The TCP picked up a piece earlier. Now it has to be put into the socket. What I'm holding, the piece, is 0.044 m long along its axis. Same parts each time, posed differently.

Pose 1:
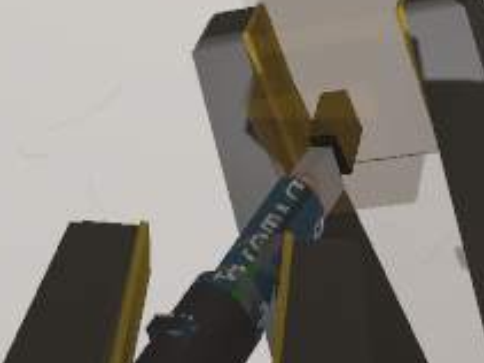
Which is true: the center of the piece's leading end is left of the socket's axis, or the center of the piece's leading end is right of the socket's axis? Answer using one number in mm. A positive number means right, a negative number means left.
0.0
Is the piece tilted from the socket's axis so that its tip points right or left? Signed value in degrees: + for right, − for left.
+14
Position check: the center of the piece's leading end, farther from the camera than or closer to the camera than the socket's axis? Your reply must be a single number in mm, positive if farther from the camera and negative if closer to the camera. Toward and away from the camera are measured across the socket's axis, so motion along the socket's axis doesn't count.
-0.2
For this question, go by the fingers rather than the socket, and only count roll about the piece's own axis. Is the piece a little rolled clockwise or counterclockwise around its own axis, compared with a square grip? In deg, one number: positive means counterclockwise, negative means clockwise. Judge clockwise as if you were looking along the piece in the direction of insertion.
+21
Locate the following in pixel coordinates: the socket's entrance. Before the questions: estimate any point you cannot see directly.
[330, 155]

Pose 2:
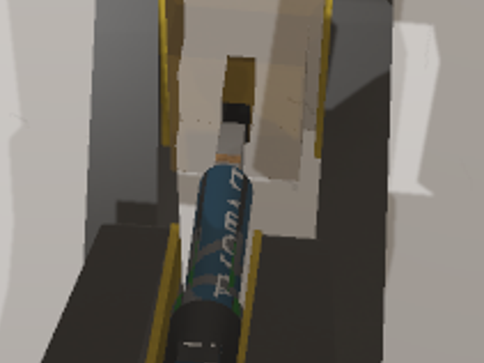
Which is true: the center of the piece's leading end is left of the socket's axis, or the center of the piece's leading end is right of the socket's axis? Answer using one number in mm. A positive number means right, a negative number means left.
0.0
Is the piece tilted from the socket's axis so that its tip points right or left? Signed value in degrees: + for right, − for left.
0
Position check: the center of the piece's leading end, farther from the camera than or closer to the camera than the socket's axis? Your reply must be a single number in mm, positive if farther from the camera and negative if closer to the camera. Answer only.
0.0
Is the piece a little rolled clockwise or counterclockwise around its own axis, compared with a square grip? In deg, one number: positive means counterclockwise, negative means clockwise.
0
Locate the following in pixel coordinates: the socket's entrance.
[235, 123]
